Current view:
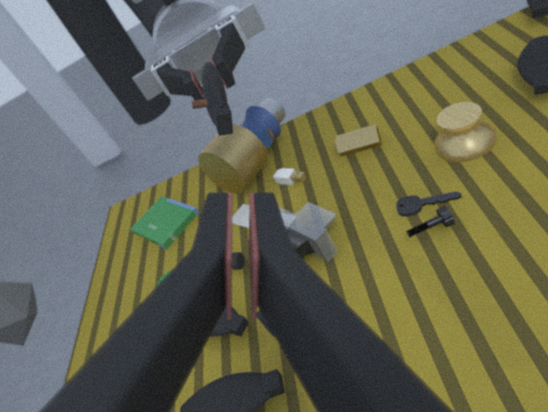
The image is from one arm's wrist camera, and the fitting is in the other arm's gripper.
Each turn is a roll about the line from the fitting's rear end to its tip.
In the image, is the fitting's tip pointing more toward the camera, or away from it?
Toward
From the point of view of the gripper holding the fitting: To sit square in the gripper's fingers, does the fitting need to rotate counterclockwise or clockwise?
Clockwise
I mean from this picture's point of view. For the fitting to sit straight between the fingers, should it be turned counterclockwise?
Yes
